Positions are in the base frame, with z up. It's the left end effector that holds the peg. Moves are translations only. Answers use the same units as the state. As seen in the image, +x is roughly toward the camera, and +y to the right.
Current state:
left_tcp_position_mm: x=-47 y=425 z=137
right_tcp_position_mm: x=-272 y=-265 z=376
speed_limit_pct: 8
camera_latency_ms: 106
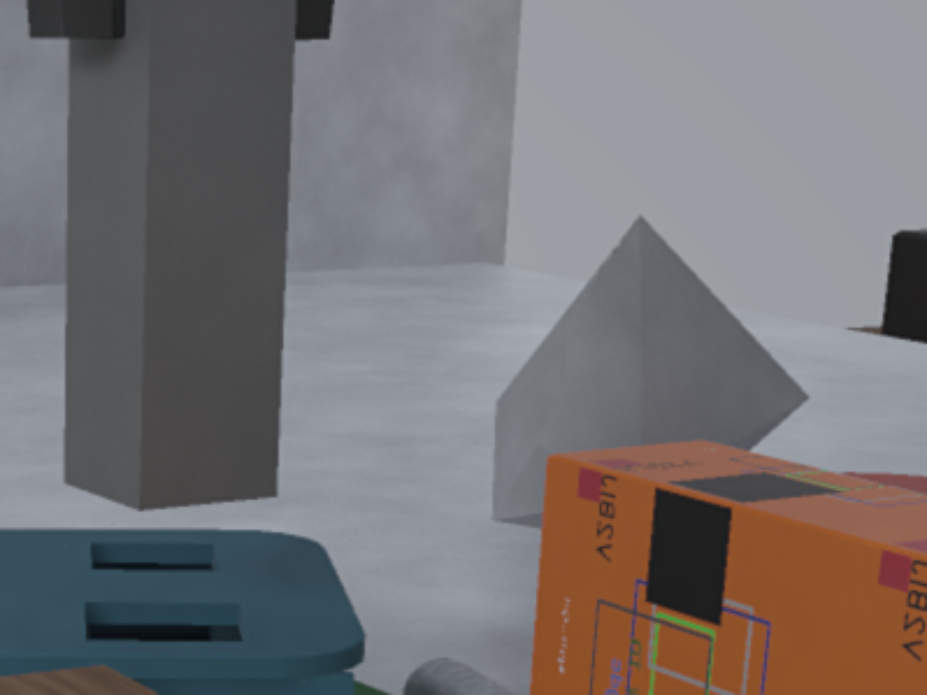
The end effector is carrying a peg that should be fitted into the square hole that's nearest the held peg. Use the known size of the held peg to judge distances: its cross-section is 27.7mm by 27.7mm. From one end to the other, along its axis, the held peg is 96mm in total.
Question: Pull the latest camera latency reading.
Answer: 106 ms
